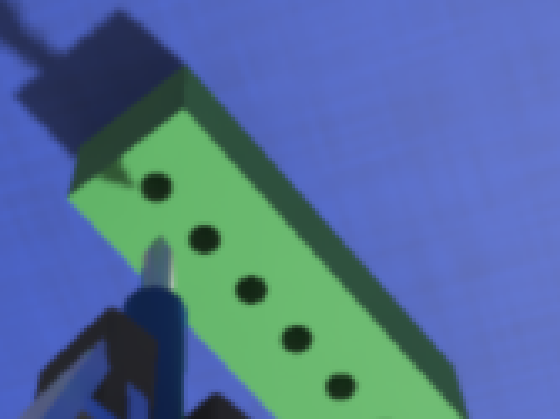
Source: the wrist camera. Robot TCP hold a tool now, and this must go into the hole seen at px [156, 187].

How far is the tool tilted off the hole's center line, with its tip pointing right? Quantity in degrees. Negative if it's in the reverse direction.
0

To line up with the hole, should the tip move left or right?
left

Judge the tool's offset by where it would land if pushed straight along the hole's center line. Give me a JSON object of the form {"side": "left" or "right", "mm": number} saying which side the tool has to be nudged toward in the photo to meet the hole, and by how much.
{"side": "left", "mm": 1.4}

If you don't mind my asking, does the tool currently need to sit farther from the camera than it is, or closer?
closer

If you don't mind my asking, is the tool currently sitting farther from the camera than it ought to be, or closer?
farther

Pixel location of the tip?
[160, 236]

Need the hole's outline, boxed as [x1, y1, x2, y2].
[139, 171, 173, 202]

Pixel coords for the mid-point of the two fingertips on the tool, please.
[150, 400]

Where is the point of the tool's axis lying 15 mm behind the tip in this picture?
[157, 282]

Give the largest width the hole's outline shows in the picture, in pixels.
34

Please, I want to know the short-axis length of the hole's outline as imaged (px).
31

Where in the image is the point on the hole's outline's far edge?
[155, 202]

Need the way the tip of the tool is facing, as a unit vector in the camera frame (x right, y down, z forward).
[0.00, -0.34, 0.94]

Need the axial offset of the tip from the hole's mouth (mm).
9.1

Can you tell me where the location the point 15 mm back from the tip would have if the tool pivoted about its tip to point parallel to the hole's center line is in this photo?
[157, 282]

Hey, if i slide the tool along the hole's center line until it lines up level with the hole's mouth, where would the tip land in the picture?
[162, 210]

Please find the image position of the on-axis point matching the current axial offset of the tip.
[154, 211]
